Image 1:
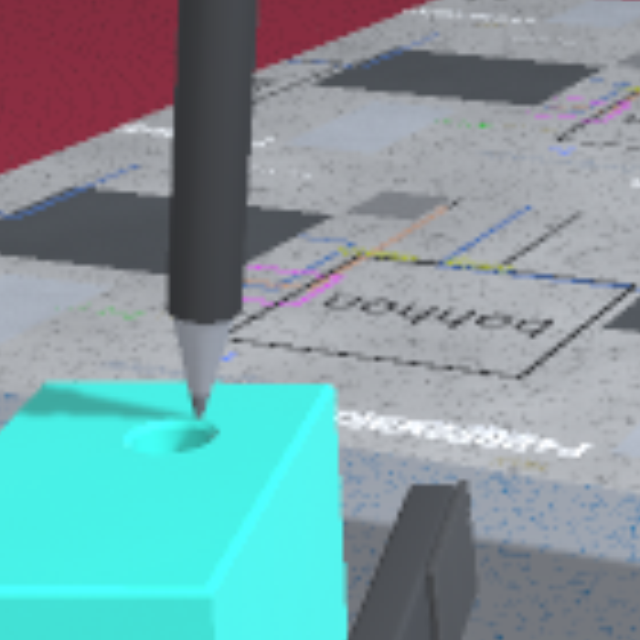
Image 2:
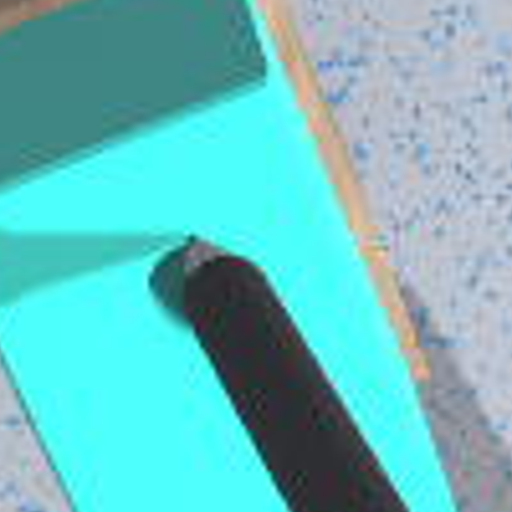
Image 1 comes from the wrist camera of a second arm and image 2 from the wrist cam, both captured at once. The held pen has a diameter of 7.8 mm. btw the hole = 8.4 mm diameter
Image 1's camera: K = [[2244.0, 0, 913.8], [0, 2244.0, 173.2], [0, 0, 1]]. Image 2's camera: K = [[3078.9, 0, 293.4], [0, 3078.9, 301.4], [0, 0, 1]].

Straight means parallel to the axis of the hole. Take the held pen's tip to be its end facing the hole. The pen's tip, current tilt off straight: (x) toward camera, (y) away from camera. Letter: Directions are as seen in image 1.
y
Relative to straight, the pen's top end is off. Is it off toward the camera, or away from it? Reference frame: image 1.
toward
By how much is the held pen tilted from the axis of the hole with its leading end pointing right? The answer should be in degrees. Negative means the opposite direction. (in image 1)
-6
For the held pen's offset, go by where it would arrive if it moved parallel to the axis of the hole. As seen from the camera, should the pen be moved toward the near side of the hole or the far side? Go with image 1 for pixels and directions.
near
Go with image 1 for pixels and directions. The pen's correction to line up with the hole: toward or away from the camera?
Toward
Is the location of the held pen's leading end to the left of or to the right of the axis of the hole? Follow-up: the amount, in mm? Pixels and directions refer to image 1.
3.0 mm right
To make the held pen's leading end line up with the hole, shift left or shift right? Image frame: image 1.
left
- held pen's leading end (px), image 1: (198, 417)
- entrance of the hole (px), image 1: (170, 435)
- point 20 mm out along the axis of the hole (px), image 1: (157, 257)
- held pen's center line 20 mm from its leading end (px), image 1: (206, 248)
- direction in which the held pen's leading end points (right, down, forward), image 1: [-0.15, 0.93, 0.33]
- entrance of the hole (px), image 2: (194, 289)
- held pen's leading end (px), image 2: (192, 238)
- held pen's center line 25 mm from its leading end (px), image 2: (258, 354)
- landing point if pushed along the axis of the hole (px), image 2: (191, 237)
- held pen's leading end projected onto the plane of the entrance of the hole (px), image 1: (198, 419)
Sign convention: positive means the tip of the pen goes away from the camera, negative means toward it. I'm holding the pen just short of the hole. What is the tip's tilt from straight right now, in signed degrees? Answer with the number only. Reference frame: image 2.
-2
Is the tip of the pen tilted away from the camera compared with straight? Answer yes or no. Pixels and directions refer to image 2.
no
